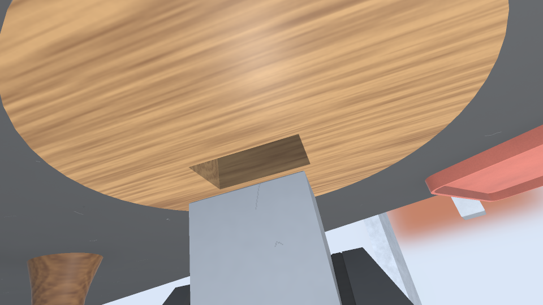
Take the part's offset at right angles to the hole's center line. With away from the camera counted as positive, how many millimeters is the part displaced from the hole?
-1 mm
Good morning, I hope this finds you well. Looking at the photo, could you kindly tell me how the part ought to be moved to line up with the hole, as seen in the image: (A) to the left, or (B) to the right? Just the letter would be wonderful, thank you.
B
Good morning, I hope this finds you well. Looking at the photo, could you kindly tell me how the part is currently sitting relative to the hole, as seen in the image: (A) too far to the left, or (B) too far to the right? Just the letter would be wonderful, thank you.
A
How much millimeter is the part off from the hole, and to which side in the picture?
1 mm to the left
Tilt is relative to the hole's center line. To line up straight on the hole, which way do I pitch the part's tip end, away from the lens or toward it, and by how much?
Toward the lens, 2°
